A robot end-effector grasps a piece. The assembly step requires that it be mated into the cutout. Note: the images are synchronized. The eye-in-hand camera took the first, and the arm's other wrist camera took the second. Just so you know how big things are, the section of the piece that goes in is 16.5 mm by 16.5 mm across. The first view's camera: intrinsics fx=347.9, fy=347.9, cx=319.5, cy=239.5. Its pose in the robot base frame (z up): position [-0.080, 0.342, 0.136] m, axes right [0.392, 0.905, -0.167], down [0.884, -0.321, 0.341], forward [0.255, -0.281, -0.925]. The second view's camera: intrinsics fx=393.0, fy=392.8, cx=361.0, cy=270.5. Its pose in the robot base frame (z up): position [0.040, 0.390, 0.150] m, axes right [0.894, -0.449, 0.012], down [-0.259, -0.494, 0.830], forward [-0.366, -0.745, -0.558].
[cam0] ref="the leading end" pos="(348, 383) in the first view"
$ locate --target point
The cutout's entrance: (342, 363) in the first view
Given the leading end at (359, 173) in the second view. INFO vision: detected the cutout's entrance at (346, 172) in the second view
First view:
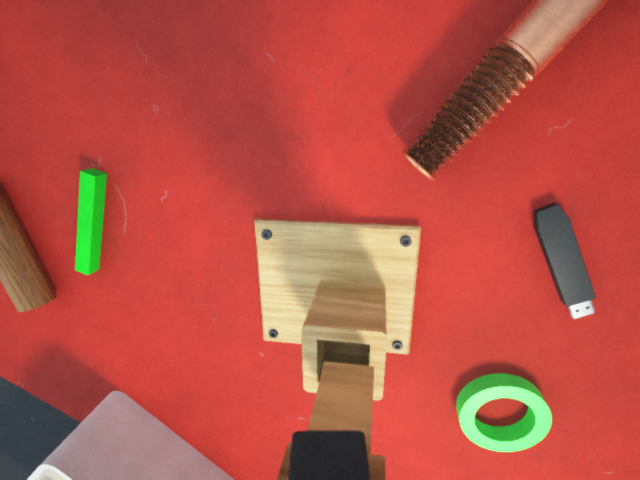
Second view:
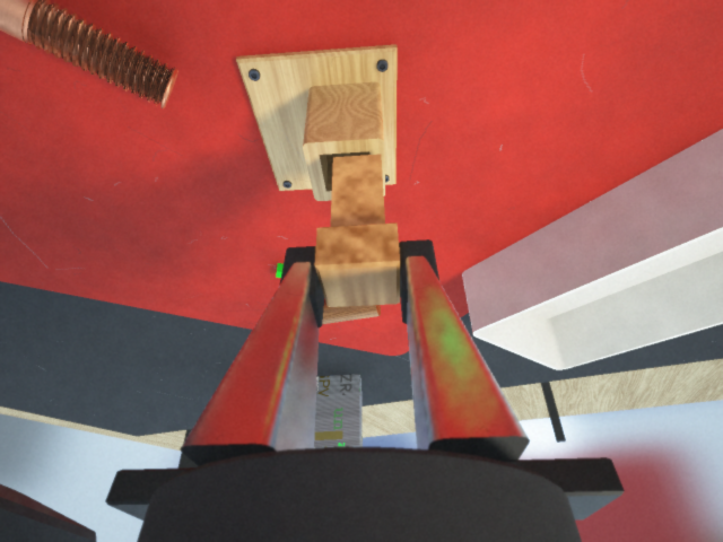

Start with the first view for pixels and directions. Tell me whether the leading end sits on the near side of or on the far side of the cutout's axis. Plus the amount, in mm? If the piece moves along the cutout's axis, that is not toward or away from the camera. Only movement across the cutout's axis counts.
4.5 mm to the far side

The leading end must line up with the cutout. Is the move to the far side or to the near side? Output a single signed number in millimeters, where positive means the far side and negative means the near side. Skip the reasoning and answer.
-4.5
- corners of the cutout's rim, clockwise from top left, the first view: (316, 339), (370, 344), (368, 387), (317, 381)
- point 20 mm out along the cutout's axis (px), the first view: (335, 410)
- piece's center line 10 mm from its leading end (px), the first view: (345, 407)
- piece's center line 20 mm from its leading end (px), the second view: (359, 215)
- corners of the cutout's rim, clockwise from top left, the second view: (319, 154), (369, 151), (371, 188), (326, 191)
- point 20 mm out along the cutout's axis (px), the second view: (346, 212)
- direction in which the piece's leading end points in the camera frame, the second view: [-0.01, -0.83, 0.55]
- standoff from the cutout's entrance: 3.9 mm
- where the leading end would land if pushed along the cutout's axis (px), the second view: (358, 166)
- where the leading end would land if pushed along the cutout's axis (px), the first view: (349, 375)

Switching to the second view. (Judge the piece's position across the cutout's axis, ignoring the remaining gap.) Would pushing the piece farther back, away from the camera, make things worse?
No

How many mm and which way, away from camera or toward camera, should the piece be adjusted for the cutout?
2.9 mm away from the camera.

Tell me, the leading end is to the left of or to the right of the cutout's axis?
right

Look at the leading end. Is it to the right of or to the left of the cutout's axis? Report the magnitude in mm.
4.5 mm right
